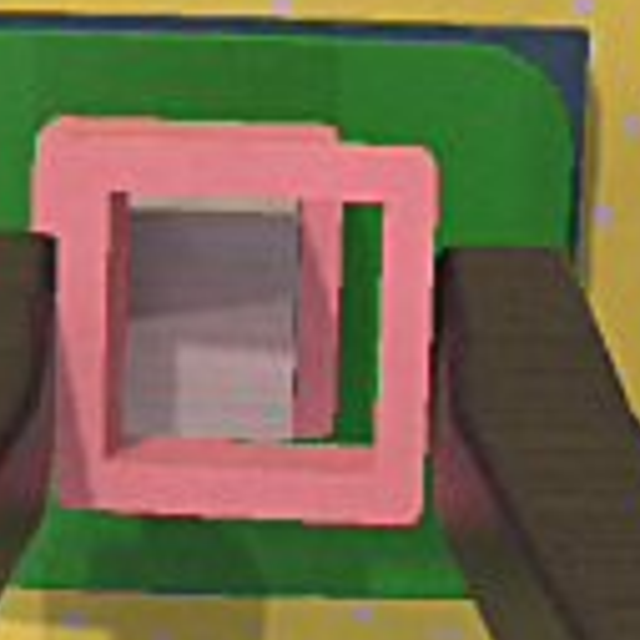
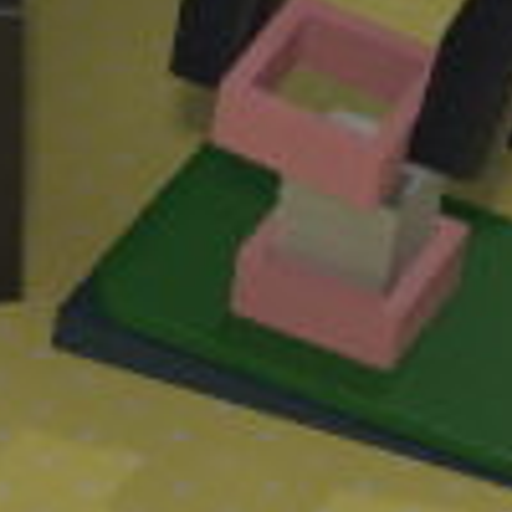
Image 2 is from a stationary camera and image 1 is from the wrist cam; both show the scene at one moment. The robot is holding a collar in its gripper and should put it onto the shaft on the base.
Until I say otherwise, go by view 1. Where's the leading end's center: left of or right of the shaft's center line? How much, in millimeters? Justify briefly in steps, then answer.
Leading end at (252, 315), shaft at (178, 325)
Gap along the axis ≈ 4.3 mm
Pushed straight on, it lands at (252, 302)
Its miss has a component of 74.5 px right
Scale that way ≈ 13.86 px/mm
Offset = 74.5 / 13.86 = 5.4 mm
So: right, 5.4 mm
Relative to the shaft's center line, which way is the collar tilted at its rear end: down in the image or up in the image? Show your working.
Leading end at (252, 315)
10 mm back along its center line: (240, 335)
If it were straight, that would be at (252, 348)
The difference has a component of 13.3 px up in the image
At about 15.05 px/mm, that's 13.3 / 15.05 = 0.9 mm
Its rear end leans asin(0.9 / 10) = 5° that way, so its leading end points down in the image
So: up
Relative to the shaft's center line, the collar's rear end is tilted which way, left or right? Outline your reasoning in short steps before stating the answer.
Leading end at (252, 315)
10 mm back along its center line: (240, 335)
If it were straight, that would be at (252, 348)
The difference has a component of 11.7 px left
At about 15.48 px/mm, that's 11.7 / 15.48 = 0.8 mm
Its rear end leans asin(0.8 / 10) = 5° that way, so its leading end points right
So: left
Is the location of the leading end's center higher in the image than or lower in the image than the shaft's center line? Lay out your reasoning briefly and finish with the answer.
Leading end at (252, 315), shaft at (178, 325)
Gap along the axis ≈ 4.3 mm
Pushed straight on, it lands at (252, 302)
Its miss has a component of 23.0 px up in the image
Scale that way ≈ 13.53 px/mm
Offset = 23.0 / 13.53 = 1.7 mm
So: higher
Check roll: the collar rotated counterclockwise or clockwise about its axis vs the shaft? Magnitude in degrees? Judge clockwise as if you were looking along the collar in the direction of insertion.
0 degrees
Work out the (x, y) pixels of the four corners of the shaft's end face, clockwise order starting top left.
(63, 206), (298, 214), (291, 440), (61, 433)
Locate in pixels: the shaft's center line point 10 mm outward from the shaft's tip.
(172, 358)
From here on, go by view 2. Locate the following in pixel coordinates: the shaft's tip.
(366, 158)
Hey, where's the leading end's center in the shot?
(328, 126)
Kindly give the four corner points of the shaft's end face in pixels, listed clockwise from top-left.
(335, 107), (448, 148), (397, 211), (282, 168)
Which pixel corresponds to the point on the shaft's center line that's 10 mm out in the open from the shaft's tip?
(375, 97)
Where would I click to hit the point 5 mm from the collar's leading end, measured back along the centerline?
(334, 98)
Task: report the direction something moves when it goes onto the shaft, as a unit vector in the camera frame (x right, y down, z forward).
[-0.08, 0.79, 0.61]
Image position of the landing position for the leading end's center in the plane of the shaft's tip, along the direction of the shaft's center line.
(324, 152)
